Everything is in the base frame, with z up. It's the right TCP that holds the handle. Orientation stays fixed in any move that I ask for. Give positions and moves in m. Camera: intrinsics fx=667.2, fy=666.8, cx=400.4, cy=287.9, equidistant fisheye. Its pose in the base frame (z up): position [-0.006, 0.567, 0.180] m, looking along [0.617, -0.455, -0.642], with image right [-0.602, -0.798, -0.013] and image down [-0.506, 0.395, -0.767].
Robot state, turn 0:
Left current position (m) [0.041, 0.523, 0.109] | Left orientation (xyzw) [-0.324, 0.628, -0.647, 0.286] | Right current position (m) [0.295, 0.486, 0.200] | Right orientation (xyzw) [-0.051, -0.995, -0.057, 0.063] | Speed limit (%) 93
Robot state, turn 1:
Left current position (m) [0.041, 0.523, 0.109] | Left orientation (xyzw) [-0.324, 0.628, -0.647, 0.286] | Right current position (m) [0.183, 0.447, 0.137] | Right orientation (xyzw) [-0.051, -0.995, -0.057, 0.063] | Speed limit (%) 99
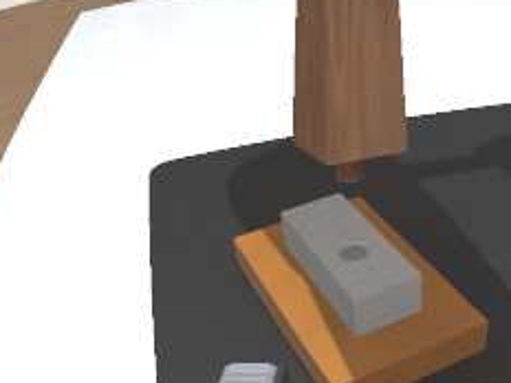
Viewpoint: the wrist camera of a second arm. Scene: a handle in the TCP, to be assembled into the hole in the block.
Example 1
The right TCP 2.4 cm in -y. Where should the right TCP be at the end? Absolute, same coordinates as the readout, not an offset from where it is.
[0.183, 0.423, 0.137]
